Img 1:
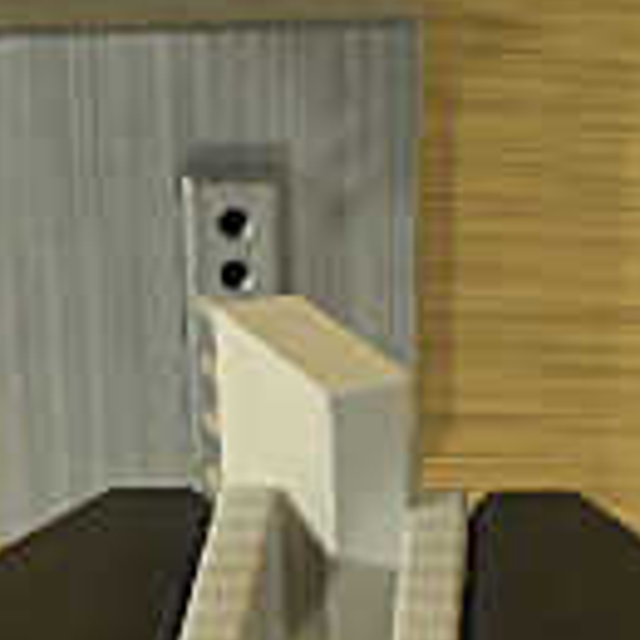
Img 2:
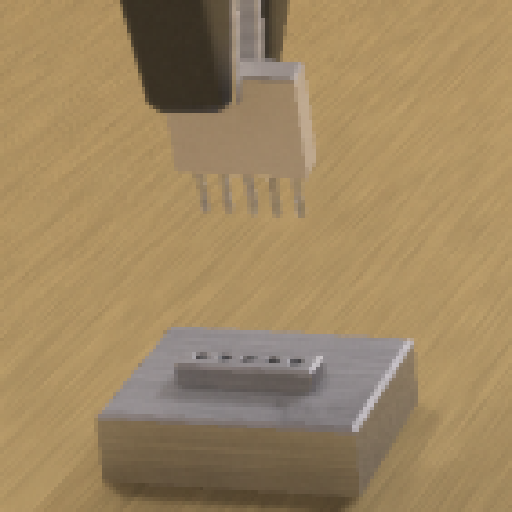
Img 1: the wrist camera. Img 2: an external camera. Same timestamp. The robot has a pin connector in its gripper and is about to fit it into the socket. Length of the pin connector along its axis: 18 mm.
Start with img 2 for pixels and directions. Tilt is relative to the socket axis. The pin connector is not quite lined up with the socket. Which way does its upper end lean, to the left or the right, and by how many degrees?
To the left, 3°
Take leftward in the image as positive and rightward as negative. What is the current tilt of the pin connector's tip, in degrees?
-3°
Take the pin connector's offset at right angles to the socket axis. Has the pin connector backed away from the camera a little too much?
Yes
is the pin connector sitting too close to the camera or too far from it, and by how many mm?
too far from the camera, 2 mm
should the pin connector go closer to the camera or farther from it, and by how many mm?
closer to the camera, 2 mm
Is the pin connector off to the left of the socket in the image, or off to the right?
It's off to the right.
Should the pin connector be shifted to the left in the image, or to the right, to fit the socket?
It should be shifted to the left.
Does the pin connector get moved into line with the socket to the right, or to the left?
left
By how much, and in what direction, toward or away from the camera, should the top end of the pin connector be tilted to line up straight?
13° away from the camera
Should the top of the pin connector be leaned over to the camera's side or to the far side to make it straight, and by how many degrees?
To the far side, 13 degrees.
